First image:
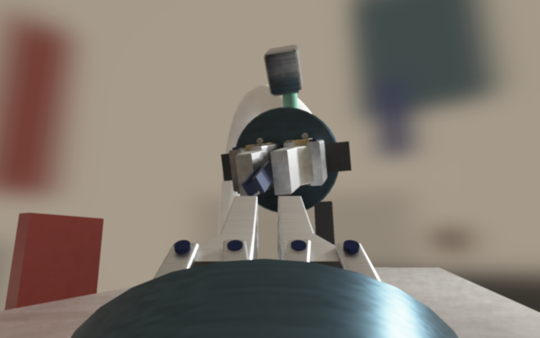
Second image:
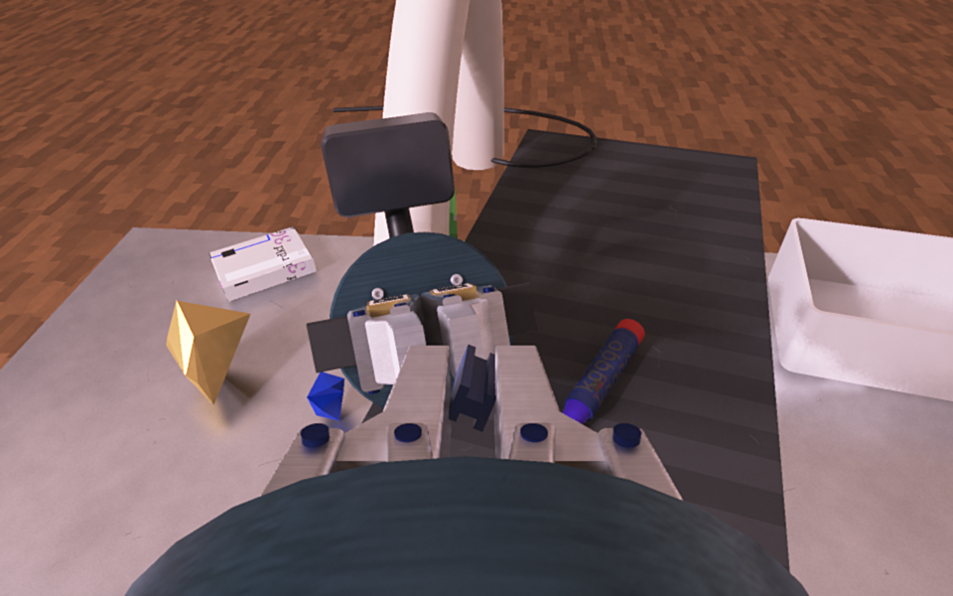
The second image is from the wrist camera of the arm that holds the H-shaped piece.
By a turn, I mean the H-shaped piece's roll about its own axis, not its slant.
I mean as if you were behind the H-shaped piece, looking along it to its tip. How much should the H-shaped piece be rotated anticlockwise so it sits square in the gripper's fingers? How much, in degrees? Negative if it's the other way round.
21
